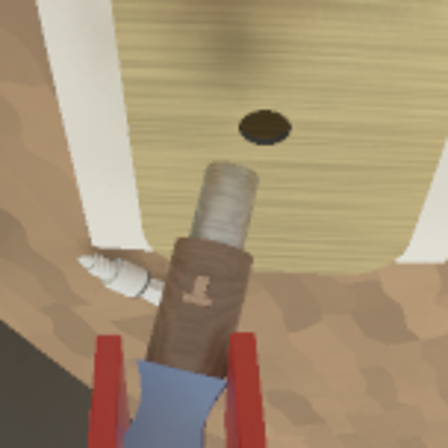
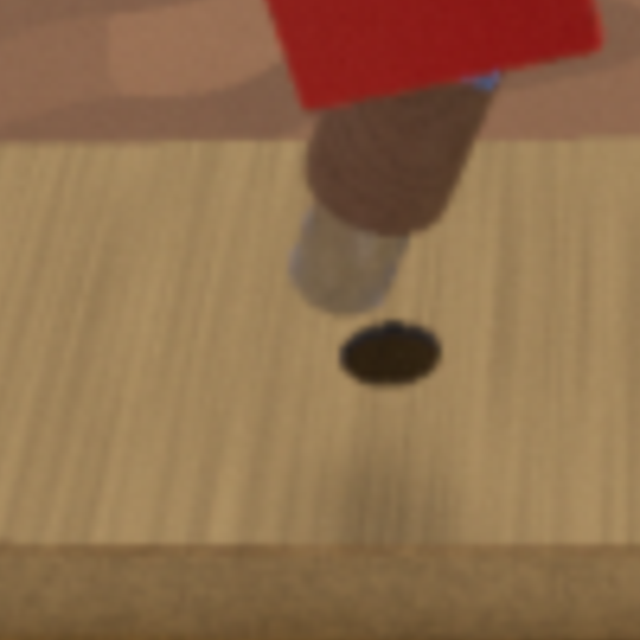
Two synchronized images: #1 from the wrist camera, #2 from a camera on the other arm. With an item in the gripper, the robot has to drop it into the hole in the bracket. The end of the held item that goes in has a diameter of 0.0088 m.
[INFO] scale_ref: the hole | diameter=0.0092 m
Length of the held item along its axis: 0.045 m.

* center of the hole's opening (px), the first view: (264, 128)
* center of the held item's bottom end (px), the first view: (233, 171)
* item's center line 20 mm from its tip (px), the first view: (203, 294)
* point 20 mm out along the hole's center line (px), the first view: (261, 225)
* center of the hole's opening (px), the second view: (390, 353)
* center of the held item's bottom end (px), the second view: (338, 277)
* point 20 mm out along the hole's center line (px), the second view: (375, 169)
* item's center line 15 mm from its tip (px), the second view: (384, 160)
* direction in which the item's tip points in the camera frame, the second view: [-0.27, 0.66, 0.70]
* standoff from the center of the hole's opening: 12.4 mm
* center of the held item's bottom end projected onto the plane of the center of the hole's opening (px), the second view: (348, 390)
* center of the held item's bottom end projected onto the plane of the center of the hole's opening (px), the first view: (236, 114)
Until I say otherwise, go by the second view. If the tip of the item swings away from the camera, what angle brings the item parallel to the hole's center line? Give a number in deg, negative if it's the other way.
-13
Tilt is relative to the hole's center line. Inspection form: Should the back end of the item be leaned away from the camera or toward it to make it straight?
The back end should be leaned 13° away from the camera.
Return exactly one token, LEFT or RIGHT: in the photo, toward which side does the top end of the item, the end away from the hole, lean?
RIGHT
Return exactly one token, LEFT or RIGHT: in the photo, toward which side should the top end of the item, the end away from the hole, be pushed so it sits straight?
LEFT
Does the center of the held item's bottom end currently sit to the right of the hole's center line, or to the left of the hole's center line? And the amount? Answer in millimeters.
3.9 mm left
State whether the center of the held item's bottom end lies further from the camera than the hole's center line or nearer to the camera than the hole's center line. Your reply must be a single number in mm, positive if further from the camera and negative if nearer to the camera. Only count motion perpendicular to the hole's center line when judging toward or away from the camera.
-4.4
